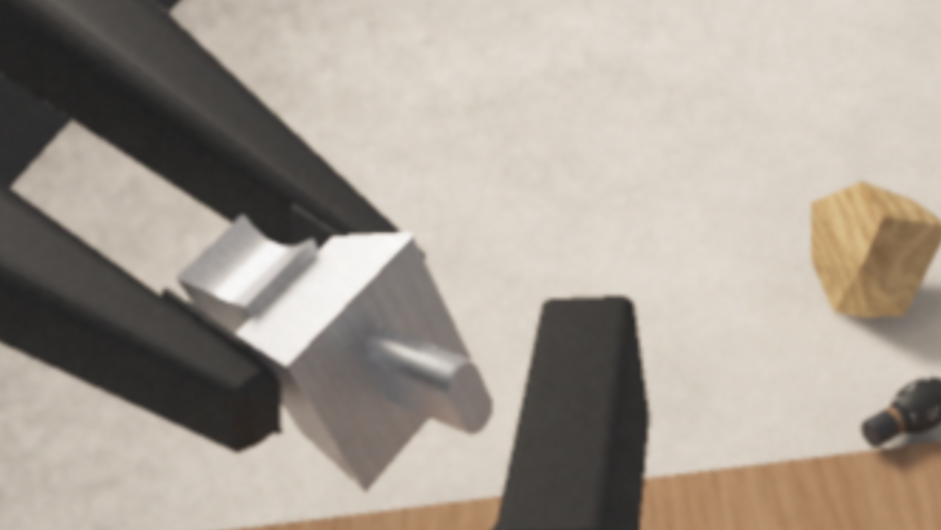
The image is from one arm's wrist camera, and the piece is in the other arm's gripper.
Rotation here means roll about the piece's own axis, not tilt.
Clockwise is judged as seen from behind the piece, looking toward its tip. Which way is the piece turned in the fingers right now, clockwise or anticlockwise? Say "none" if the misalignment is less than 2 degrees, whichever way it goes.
Clockwise
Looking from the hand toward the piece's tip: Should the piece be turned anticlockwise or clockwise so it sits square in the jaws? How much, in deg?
Anticlockwise, 13 degrees
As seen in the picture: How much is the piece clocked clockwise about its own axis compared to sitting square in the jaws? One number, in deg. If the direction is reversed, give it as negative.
-13
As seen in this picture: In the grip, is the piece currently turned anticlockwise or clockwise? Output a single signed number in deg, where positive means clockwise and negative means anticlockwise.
-13
